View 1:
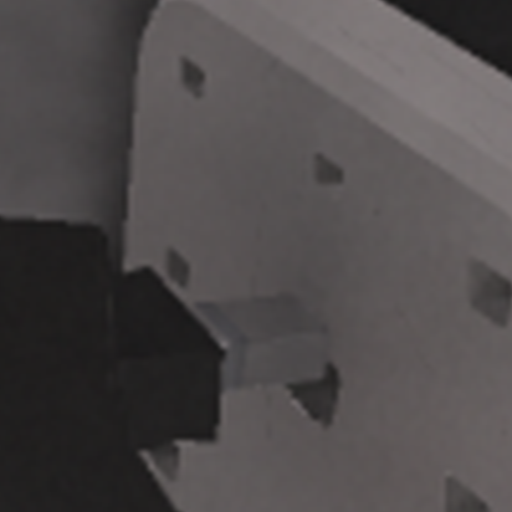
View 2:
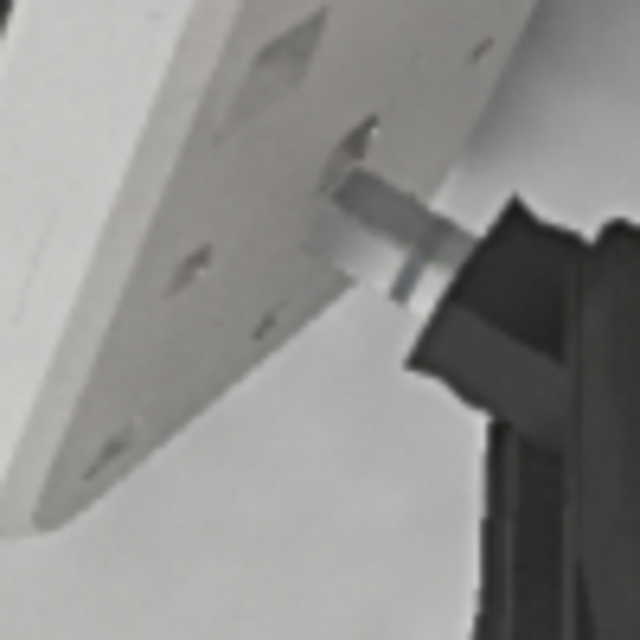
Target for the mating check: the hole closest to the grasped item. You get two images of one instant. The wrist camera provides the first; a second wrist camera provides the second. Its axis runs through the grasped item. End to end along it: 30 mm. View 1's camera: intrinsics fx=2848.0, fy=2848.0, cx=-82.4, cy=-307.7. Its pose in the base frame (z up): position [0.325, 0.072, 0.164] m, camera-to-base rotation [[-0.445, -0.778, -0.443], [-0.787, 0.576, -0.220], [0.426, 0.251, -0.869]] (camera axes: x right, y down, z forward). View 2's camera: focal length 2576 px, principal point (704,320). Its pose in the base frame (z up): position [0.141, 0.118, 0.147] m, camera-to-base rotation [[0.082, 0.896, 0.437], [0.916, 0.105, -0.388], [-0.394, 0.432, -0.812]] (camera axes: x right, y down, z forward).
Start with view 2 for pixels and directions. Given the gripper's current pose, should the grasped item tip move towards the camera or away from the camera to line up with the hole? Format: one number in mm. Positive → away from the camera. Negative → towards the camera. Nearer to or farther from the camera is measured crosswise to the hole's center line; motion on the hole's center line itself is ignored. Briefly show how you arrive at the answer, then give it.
View 2: tip at (332,203), hole at (347,152)
View 1: tip at (310,338), hole at (310,380)
Let g be the gap along the axis, d the offset away from view 2's camera, and s the offset downward in view 2
s ≈ 3.0 mm
In view 2 it looks 1.0 mm out along the axis: 0.97 g + 0.24 d = 1.0
In view 1 it looks -2.5 mm across the axis (down is positive): -0.94 d - 0.34 s = -2.5
Solving: g = 0.6 mm, d = 1.6 mm
=> -1.6
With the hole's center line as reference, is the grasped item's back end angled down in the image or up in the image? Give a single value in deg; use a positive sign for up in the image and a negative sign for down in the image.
+4
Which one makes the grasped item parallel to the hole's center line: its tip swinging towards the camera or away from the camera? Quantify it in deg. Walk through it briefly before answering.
If it were straight, the grasped item would be seen about 76° from end-on
It's seen about 83° from end-on
Its back end leans 83 - 76 = 7° away from the camera, so its tip points towards the camera
=> 7 degrees away
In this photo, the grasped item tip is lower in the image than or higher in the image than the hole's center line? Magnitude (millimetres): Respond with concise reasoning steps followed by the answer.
Tip at (332,203), hole at (347,152)
Gap along the axis ≈ 0.7 mm
Pushed straight in, it lands at (323,197)
Its miss has a component of 50.3 px down in the image
Scale that way ≈ 16.6 px/mm
Offset = 50.3 / 16.6 = 3.0 mm
=> 3.0 mm lower
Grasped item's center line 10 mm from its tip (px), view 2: (475,288)
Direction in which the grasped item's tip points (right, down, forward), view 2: [-0.86, -0.51, -0.02]
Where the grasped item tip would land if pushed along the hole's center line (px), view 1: (319,337)
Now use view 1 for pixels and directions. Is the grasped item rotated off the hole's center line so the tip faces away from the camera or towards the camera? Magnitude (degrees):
6 degrees towards
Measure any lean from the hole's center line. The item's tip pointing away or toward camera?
toward
